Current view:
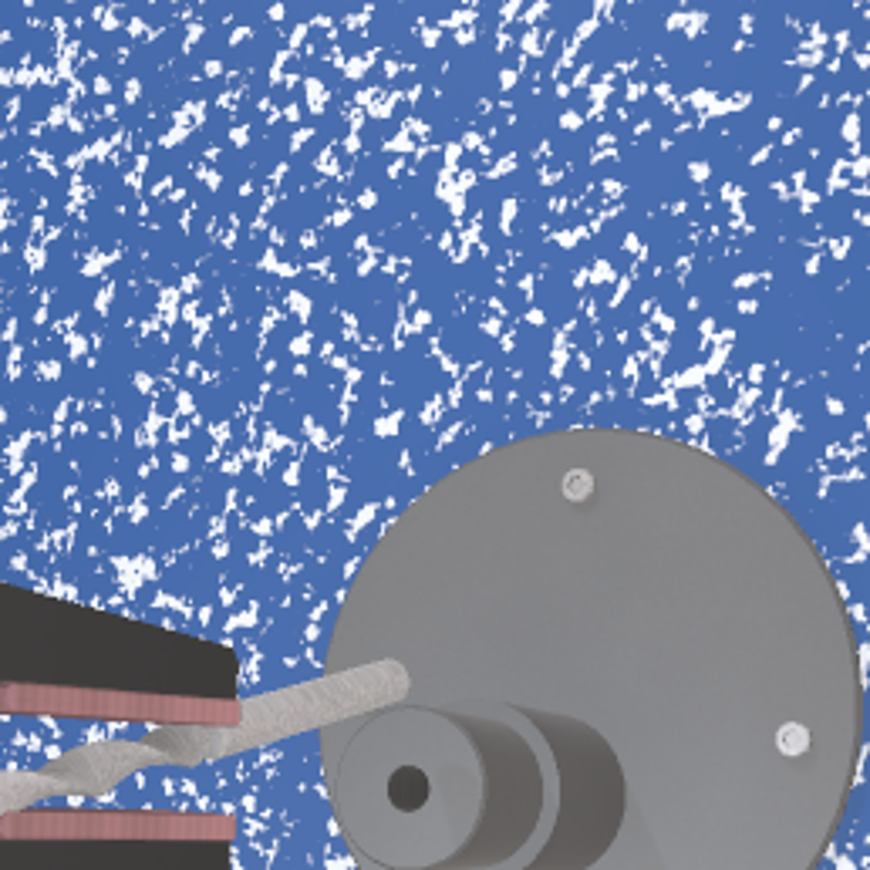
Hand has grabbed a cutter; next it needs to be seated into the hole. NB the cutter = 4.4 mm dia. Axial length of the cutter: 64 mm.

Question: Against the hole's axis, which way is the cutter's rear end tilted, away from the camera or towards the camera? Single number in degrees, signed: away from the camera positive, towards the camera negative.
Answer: 8

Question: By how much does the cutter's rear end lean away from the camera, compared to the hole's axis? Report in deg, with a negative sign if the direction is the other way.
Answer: 8

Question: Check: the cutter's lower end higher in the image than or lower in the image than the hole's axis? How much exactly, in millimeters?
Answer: Higher, 11.0 mm

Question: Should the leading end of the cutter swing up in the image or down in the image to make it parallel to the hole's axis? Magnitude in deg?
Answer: Down, 16°
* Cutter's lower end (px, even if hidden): (394, 679)
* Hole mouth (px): (408, 788)
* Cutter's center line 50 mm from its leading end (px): (19, 792)
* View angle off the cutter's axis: 36°
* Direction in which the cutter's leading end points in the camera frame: [0.53, -0.24, 0.81]
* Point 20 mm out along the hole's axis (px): (316, 783)
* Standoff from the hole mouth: 6.1 mm
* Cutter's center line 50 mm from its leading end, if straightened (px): (92, 619)
